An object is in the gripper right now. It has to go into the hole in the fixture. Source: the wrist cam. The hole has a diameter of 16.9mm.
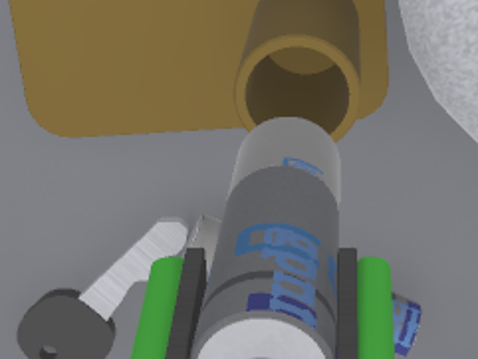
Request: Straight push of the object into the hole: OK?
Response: Yes. It's lined up and straight, so push it straight in.
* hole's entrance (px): [297, 96]
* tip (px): [288, 163]
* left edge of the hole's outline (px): [245, 89]
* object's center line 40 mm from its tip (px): [269, 320]
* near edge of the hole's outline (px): [303, 47]
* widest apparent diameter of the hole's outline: 105 px
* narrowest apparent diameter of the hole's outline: 97 px
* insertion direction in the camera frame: [0.00, -0.33, 0.94]
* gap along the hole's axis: 26.5 mm
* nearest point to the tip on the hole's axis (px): [288, 163]
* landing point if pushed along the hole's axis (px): [297, 96]
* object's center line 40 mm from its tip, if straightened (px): [269, 320]
